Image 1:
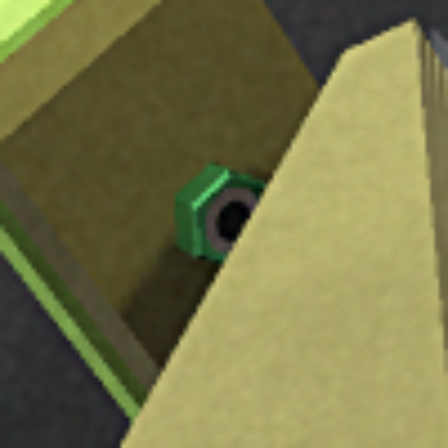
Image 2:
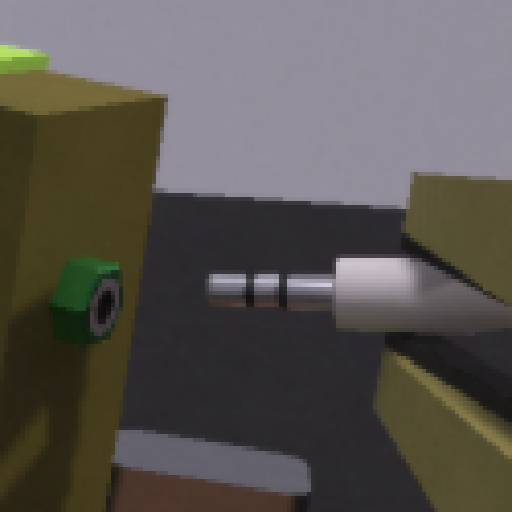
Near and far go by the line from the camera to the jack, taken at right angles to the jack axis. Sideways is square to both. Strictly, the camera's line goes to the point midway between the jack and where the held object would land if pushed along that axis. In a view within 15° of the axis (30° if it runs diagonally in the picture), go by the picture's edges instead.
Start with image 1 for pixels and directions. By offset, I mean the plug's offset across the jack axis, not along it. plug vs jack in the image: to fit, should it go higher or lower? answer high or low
low
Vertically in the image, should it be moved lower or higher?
Lower
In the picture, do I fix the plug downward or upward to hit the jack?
Fix it downward in the picture.
